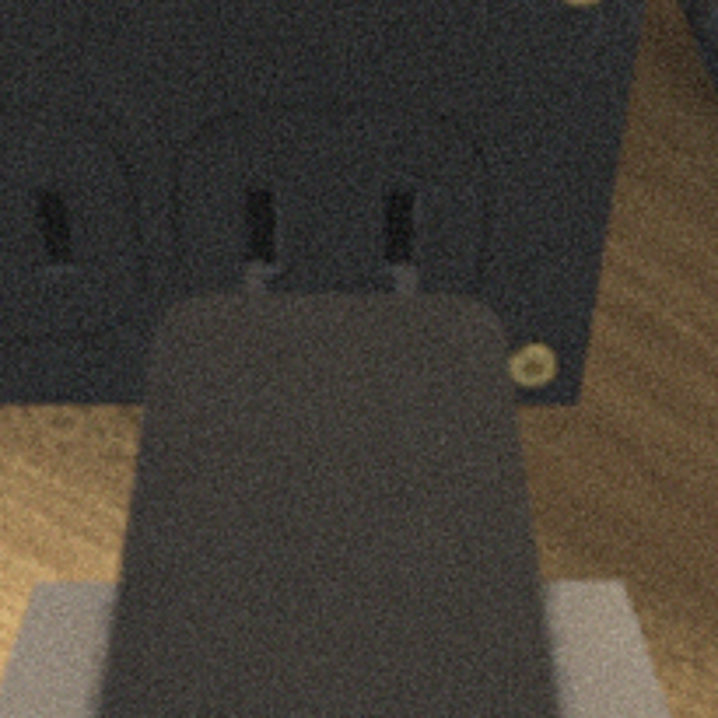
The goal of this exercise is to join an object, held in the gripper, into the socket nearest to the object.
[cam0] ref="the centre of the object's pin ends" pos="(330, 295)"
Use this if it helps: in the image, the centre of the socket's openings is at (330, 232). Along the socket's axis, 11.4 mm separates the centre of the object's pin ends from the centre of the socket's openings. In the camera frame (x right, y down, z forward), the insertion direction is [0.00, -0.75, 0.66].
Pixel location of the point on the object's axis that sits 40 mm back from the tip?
(329, 622)

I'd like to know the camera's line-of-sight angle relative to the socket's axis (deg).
29.2 degrees

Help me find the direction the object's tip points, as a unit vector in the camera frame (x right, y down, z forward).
[0.00, -0.75, 0.66]

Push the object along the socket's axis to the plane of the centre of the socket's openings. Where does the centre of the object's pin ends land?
(331, 227)

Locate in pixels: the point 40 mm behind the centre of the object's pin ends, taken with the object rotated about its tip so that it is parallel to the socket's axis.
(330, 623)

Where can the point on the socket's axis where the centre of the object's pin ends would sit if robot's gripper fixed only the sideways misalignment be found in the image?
(330, 300)

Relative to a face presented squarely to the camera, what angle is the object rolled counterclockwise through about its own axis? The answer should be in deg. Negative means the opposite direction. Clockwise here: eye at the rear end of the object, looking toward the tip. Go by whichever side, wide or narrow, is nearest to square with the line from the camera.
+0.1

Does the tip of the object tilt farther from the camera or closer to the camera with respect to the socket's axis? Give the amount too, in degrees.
Farther, 0.1 degrees
